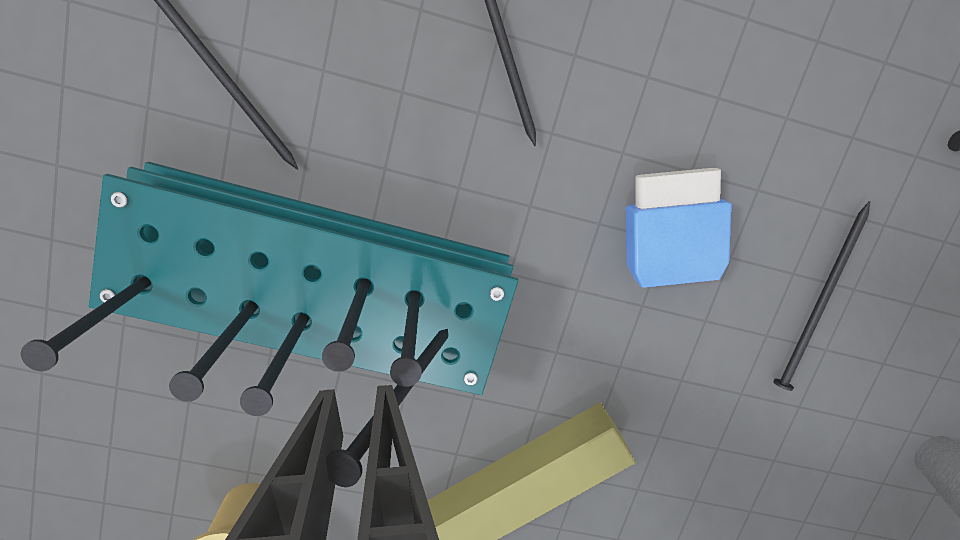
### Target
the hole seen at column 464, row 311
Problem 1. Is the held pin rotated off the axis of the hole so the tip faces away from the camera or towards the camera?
away

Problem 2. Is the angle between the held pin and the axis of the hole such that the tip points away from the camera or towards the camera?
away

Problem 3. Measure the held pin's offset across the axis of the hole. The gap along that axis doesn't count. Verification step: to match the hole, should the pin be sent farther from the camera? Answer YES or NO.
NO

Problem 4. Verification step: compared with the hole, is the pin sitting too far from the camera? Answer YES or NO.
YES

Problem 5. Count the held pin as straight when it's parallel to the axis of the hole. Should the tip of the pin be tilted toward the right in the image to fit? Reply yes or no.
no

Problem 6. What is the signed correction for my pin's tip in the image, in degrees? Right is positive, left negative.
-16°

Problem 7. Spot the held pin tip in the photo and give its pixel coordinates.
(447, 329)

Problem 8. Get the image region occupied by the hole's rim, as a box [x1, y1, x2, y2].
[455, 303, 472, 319]

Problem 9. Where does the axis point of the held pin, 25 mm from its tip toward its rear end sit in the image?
(421, 363)

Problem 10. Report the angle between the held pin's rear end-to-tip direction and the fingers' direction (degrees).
21

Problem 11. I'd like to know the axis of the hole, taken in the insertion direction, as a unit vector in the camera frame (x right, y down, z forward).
[-0.06, -0.30, 0.95]

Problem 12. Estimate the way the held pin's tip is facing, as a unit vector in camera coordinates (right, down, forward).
[0.21, -0.26, 0.94]

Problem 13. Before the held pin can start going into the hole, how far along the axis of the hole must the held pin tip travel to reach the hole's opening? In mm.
7.4 mm

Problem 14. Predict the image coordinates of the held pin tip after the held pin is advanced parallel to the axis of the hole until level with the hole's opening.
(447, 319)

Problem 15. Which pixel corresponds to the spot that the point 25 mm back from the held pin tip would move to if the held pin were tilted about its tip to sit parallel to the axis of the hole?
(448, 367)
